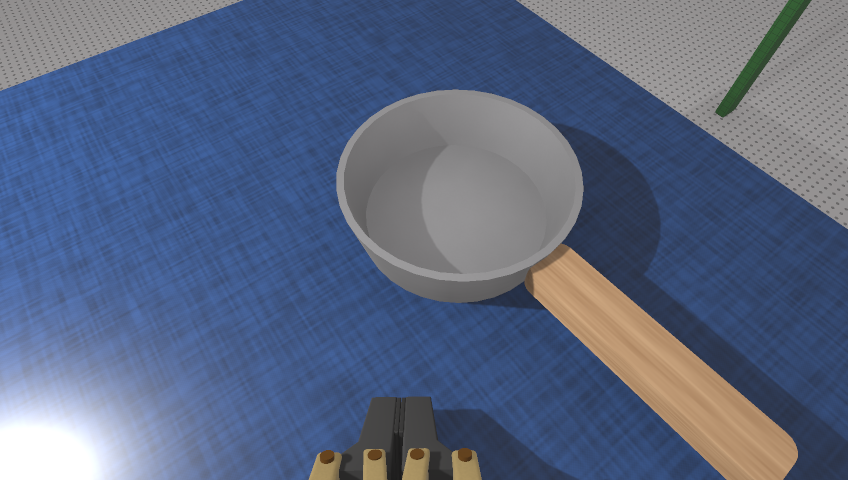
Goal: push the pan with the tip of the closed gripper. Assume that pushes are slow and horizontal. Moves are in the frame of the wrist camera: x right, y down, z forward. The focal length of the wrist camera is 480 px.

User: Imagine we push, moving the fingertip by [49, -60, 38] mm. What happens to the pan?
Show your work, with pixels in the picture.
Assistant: The push goes from [402, 422] to [508, 264].
In the picture, it goes mostly up.
The center of mass is at [470, 214].
The push's line passes right of the center of mass.
Pushing up, right of the center of mass, turns it counterclockwise.
Answer: It slides, and turns counterclockwise by about 15° (seen from above).

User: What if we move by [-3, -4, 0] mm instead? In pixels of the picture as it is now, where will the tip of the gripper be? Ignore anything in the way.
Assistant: [393, 412]

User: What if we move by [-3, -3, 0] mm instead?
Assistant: [394, 413]
